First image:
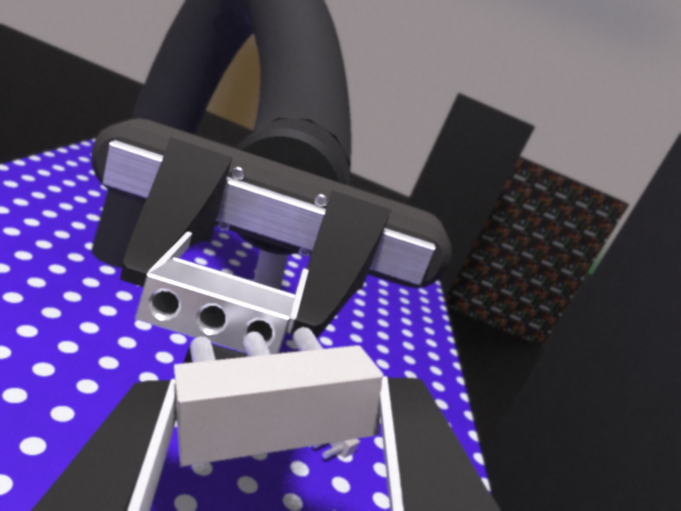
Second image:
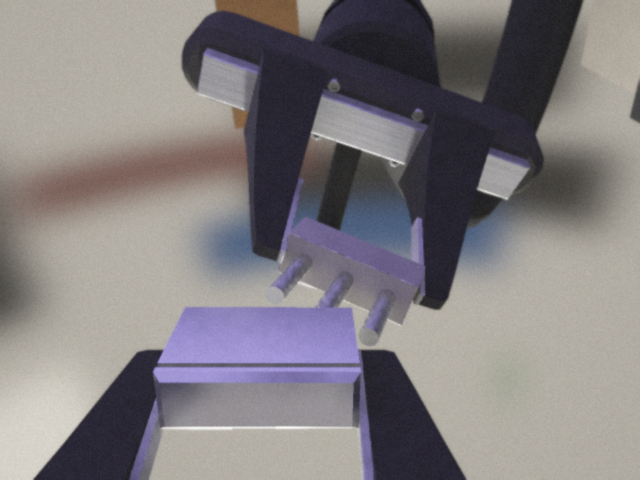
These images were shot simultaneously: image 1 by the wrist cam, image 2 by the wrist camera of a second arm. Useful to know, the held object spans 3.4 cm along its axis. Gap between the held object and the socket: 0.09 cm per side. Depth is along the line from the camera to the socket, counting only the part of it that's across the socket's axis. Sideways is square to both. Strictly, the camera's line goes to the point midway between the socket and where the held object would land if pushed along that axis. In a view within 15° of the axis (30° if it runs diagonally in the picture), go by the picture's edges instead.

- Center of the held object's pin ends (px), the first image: [253, 341]
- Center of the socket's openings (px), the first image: [212, 318]
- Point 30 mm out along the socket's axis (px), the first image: [180, 361]
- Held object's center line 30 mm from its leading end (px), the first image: [281, 407]
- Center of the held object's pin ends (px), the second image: [320, 316]
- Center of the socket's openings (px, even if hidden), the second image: [269, 330]
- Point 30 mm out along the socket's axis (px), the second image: [278, 275]
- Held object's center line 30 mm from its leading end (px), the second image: [353, 265]
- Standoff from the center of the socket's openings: 6 mm
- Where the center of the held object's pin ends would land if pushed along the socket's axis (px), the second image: [321, 330]
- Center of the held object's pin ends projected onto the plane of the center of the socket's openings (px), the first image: [256, 333]
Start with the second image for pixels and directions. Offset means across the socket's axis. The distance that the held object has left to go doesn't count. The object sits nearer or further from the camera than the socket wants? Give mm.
Nearer, 1 mm.
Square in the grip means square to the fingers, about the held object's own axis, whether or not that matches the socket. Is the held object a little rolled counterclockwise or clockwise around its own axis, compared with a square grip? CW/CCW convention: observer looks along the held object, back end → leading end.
Clockwise
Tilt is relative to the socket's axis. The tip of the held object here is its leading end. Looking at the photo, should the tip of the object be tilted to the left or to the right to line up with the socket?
To the right.
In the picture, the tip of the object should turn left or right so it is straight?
right
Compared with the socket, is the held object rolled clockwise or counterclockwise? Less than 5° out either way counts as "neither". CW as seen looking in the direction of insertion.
Counterclockwise
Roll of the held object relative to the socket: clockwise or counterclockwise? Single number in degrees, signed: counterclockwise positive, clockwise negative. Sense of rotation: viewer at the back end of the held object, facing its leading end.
17
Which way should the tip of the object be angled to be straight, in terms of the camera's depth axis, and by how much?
Toward the camera, 3°
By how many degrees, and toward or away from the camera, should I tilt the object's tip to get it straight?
3 degrees, toward the camera.
